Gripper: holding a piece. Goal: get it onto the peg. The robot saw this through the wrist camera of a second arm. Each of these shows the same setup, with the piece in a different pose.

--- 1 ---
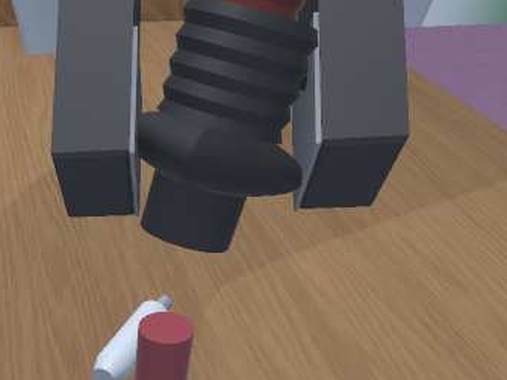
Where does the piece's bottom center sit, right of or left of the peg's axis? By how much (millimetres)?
Right, 1 mm
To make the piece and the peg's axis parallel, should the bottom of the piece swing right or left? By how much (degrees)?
Right, 11 deg
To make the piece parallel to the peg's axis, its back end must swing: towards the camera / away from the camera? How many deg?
Towards, 14 deg
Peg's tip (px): x=166, y=327
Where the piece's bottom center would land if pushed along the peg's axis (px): x=173, y=328
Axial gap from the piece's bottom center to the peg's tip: 21 mm

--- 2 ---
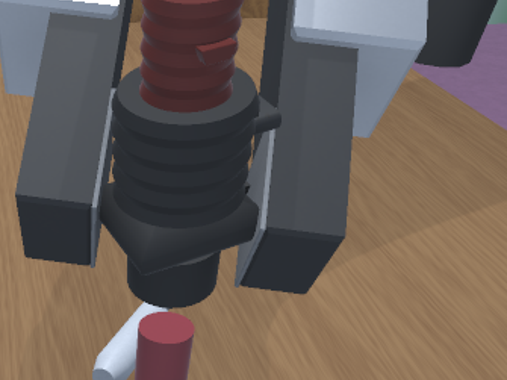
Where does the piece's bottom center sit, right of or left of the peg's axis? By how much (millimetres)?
0 mm
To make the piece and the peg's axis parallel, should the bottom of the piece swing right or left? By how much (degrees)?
Left, 2 deg
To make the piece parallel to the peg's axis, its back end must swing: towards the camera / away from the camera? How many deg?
Away, 9 deg
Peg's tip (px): x=166, y=327
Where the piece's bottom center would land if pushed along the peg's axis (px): x=165, y=333
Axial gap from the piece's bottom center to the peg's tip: 13 mm

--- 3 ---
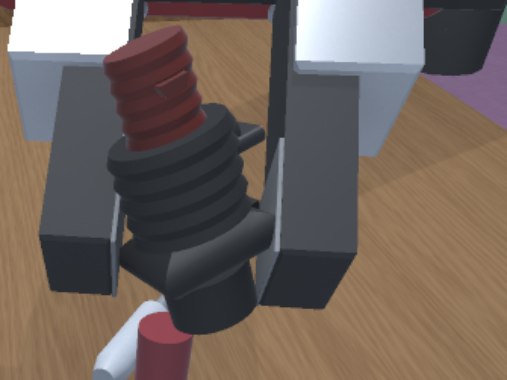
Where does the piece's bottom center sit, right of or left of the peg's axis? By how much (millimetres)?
Right, 10 mm
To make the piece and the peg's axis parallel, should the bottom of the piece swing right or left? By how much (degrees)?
Left, 21 deg
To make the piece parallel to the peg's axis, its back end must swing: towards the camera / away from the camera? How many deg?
Towards, 1 deg
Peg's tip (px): x=166, y=327
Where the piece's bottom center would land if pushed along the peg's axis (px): x=210, y=334
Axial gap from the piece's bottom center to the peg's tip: 6 mm

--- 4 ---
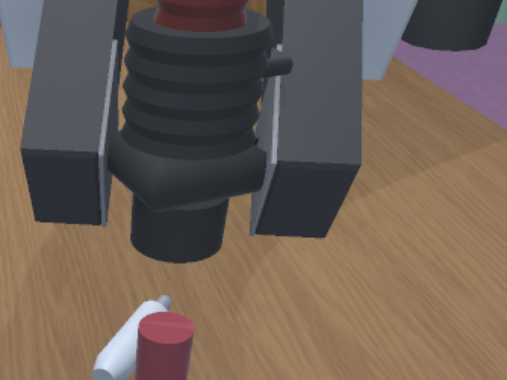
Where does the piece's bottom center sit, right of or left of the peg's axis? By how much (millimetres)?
0 mm
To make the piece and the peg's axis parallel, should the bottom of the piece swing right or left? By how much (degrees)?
0 deg
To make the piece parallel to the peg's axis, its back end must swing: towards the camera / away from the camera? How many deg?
0 deg
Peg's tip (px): x=166, y=327
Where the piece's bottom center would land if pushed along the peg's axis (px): x=166, y=327
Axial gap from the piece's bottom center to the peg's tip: 20 mm

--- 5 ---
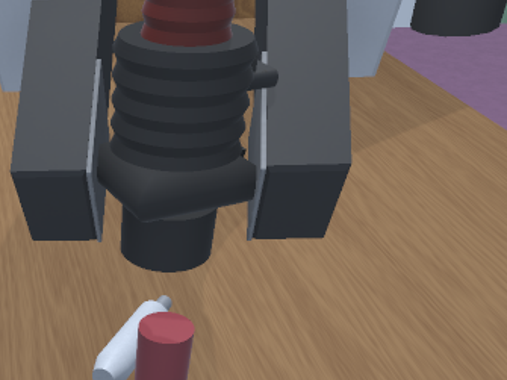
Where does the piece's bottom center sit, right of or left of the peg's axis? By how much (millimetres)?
Left, 2 mm
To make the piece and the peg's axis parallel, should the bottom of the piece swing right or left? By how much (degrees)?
0 deg
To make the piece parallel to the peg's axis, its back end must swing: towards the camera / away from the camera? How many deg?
0 deg
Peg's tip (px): x=166, y=327
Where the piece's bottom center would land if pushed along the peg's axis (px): x=157, y=327
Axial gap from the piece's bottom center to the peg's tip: 18 mm

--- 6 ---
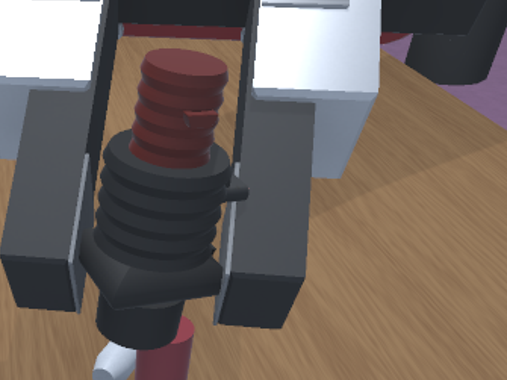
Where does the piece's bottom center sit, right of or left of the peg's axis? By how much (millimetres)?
Left, 6 mm
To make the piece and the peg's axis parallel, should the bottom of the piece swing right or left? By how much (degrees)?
Right, 6 deg
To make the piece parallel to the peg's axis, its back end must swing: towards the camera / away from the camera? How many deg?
0 deg
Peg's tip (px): x=166, y=327
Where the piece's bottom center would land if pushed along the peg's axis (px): x=136, y=329
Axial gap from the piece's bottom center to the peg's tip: 1 mm
